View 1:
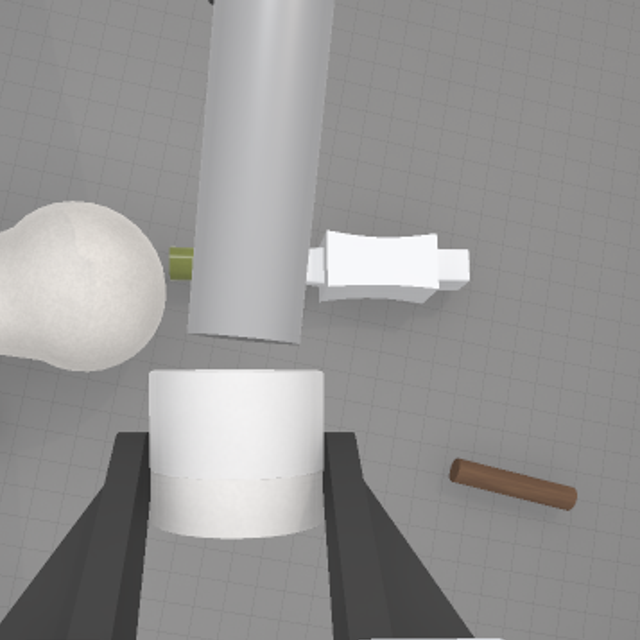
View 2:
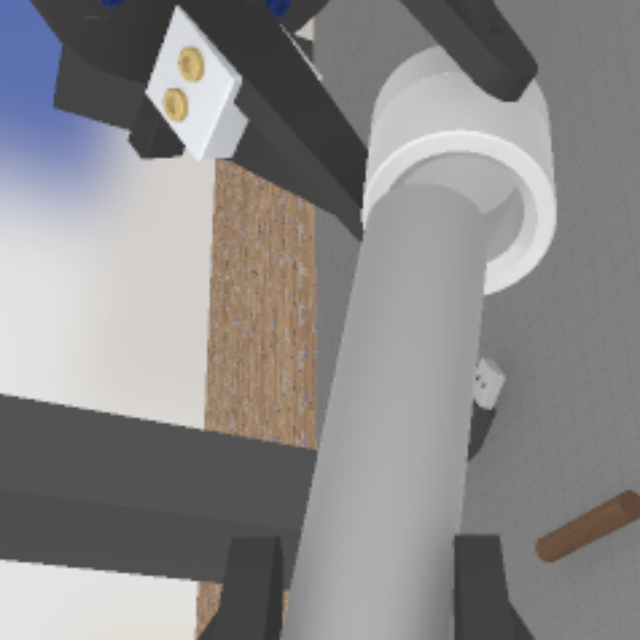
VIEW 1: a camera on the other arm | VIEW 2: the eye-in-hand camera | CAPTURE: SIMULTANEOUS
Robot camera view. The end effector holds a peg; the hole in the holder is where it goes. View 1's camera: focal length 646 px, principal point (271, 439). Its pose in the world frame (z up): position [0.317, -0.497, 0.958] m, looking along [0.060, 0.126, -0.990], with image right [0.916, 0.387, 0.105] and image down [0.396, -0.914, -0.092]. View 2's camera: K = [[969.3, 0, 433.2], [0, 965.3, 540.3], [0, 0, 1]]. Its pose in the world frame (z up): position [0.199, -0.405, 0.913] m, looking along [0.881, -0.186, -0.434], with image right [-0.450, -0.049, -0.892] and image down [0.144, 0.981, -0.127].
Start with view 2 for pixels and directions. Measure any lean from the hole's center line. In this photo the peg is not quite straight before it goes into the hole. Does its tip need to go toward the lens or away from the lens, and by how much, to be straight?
Away from the lens, 4°
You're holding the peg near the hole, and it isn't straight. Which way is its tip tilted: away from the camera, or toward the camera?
toward
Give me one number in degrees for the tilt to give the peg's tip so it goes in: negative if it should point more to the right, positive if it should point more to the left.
+4°
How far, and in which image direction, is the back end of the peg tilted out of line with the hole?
4° to the left
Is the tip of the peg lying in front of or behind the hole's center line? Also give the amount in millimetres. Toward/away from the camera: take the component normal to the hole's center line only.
1.1 mm in front
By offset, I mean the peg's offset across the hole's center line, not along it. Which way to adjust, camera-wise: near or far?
Far.
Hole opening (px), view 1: (236, 371)
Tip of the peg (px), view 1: (243, 339)
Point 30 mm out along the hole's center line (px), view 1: (235, 178)
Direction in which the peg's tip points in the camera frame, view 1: [-0.10, 0.99, 0.12]
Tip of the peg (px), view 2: (427, 235)
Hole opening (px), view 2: (459, 222)
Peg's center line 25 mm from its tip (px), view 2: (406, 367)
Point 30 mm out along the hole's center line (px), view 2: (457, 367)
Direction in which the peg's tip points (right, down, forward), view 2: [0.10, -0.84, 0.54]
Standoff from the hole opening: 4.8 mm
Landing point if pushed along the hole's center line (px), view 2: (428, 215)
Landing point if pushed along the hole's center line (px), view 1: (243, 370)
